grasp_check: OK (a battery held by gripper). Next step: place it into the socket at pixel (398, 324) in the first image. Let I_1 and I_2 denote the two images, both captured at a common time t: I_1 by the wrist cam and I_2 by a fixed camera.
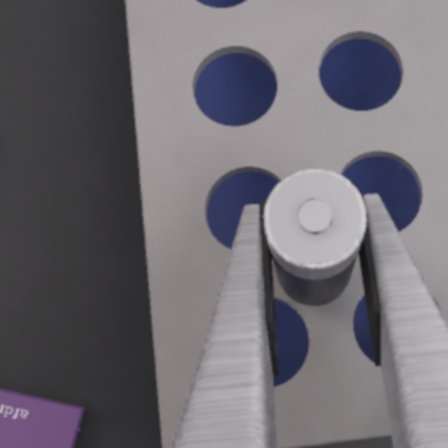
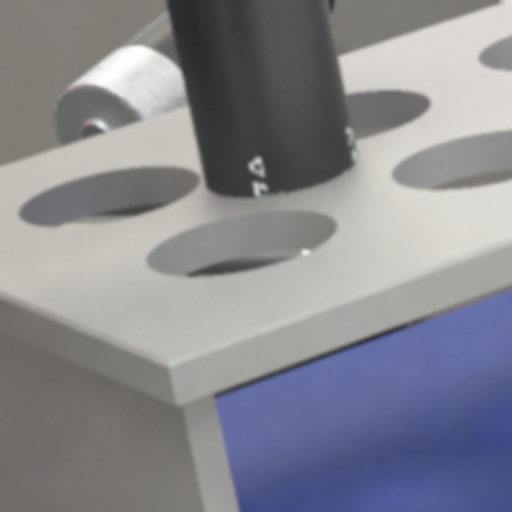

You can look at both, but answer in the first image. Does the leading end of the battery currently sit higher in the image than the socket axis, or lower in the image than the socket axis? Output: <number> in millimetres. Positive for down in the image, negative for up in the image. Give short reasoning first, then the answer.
Tip at (314, 268), socket at (398, 324)
Gap along the axis ≈ 0.1 mm
Pushed straight in, it lands at (314, 268)
Its miss has a component of 55.5 px up in the image
Scale that way ≈ 5.31 px/mm
Offset = 55.5 / 5.31 = 10.5 mm
So: -10.5
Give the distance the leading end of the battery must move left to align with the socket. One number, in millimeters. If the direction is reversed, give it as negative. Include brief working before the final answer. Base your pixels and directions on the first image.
Tip at (314, 268), socket at (398, 324)
Gap along the axis ≈ 0.1 mm
Pushed straight in, it lands at (314, 268)
Its miss has a component of 83.7 px left
Scale that way ≈ 5.29 px/mm
Offset = 83.7 / 5.29 = 15.8 mm
So: -15.8
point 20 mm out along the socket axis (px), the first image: (409, 314)
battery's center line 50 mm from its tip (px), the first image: (315, 217)
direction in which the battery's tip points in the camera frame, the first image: [-0.01, 0.25, 0.97]
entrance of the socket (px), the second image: (242, 242)
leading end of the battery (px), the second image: (282, 174)
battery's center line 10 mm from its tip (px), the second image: (261, 70)
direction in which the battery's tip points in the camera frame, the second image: [0.15, 0.91, 0.38]
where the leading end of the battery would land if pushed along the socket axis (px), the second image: (283, 175)
